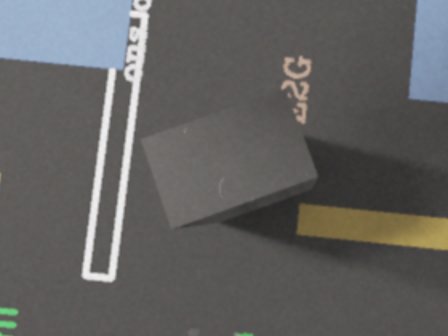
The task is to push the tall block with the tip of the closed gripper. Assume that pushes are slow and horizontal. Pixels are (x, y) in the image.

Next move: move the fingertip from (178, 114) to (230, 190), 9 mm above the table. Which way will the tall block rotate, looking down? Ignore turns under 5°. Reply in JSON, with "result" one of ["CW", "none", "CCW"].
{"result": "CCW"}
